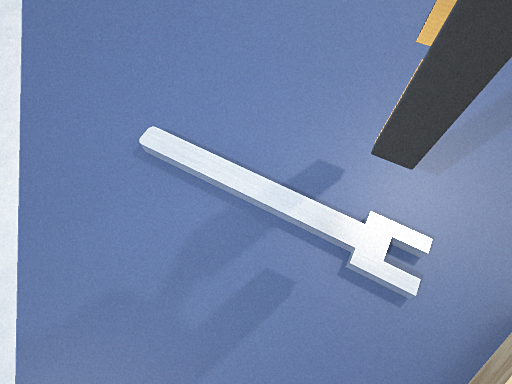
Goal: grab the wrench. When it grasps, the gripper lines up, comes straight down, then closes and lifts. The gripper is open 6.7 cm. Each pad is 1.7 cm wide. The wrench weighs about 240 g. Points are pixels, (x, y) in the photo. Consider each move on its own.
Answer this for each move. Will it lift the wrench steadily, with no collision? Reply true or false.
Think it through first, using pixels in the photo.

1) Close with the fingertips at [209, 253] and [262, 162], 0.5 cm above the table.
Way in: clear.
The fingers overlap it by 0.5 cm from their tips.
Width at the pads: 1.7 cm
Once gripped, the pads press on it head-on.
Weight: about 240 g
Center of mass: [281, 201], 2.3 cm horizontally from the middle of where it's gripped
The pads can hold that.
Answer: true

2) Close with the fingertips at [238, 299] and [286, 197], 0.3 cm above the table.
Way in: a finger hits the wrench at [301, 195].
Answer: false

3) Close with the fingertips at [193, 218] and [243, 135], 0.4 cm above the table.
Way in: clear.
The fingers overlap it by 0.5 cm from their tips.
Width at the pads: 1.5 cm
Once gripped, the pads press on it head-on.
Weight: about 240 g
Center of mass: [281, 201], 4.3 cm horizontally from the middle of where it's gripped
The pads can hold that.
Answer: true

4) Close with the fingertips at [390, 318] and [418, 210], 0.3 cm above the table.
Way in: clear.
The fingers overlap it by 0.7 cm from their tips.
Width at the pads: 3.4 cm
Once gripped, the pads press on it head-on.
Weight: about 240 g
Center of mass: [281, 201], 7.8 cm horizontally from the middle of where it's gripped
The pads can hold that.
Answer: true

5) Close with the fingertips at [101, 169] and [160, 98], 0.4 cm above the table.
Way in: clear.
Between the pads: nothing. They close 0.3 cm to the side of it.
Answer: false

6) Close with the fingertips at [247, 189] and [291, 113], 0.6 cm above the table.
Way in: a finger hits the wrench at [234, 183].
Answer: false

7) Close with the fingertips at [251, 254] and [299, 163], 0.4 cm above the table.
Way in: clear.
The fingers overlap it by 0.5 cm from their tips.
Width at the pads: 1.5 cm
Once gripped, the pads press on it head-on.
Weight: about 240 g
Center of mass: [281, 201], 0.2 cm horizontally from the middle of where it's gripped
The pads can hold that.
Answer: true

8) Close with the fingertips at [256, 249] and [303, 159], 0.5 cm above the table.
Way in: clear.
The fingers overlap it by 0.4 cm from their tips.
Width at the pads: 1.5 cm
Once gripped, the pads press on it head-on.
Weight: about 240 g
Center of mass: [281, 201], 0.0 cm horizontally from the middle of where it's gripped
The pads can hold that.
Answer: true
